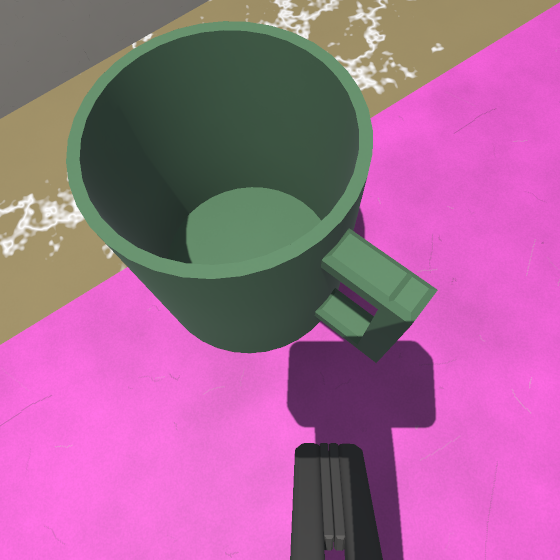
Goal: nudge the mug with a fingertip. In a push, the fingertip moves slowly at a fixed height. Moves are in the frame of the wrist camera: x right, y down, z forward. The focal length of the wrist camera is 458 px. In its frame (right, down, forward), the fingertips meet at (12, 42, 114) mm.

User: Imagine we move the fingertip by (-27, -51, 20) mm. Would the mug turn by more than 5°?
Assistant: Yes.

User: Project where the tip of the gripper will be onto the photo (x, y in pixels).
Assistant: (230, 249)

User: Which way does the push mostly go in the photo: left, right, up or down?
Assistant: up

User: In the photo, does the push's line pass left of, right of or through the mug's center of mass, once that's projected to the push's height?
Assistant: Left of it
